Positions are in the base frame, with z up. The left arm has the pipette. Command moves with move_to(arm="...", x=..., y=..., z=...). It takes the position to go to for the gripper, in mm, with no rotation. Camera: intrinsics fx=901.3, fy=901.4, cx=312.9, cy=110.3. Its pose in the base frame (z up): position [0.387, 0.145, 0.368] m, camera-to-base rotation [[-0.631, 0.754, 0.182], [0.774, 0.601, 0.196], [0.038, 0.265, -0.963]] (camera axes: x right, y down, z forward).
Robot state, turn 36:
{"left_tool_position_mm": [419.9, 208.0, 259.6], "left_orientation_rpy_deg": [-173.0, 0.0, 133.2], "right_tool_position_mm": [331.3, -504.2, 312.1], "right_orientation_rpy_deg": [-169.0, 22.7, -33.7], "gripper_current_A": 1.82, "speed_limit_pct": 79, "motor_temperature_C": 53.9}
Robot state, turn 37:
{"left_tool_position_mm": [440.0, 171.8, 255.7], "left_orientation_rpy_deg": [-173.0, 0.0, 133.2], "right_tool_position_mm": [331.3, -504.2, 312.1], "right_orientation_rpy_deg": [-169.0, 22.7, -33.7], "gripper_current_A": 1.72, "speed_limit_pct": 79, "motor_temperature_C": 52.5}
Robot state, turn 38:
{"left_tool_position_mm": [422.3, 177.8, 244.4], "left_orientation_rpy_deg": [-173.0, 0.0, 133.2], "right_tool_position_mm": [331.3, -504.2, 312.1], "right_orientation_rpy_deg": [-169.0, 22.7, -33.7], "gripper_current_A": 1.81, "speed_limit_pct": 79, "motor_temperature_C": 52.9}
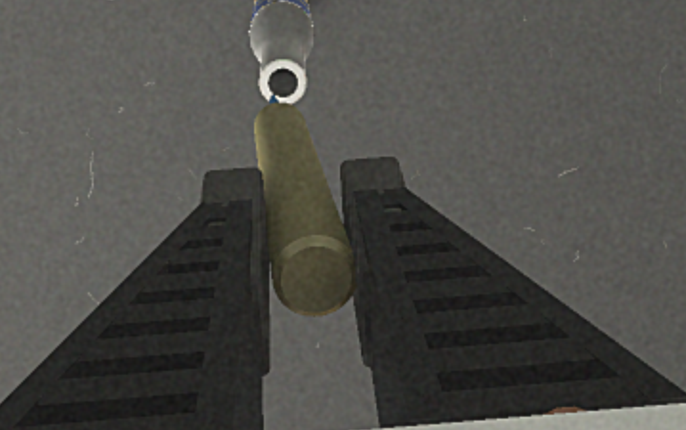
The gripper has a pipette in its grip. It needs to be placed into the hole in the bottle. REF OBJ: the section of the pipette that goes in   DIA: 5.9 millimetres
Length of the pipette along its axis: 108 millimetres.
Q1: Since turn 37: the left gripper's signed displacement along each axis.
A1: [-17.7, 6.0, -11.3]
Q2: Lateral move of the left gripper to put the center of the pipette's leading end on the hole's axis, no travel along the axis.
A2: move_to(arm="left", x=420.8, y=179.8, z=244.4)
